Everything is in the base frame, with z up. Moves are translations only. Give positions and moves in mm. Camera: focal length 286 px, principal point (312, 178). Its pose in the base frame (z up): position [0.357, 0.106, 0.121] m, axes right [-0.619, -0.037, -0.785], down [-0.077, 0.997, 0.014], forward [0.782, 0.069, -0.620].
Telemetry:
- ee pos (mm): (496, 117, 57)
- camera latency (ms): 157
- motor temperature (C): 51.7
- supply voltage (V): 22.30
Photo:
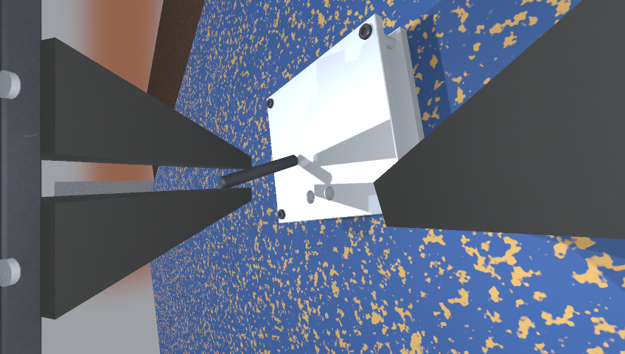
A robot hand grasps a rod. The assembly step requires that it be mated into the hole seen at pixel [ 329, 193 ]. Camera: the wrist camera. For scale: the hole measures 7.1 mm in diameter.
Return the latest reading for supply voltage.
22.30 V

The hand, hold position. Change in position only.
(0, 0, 0)
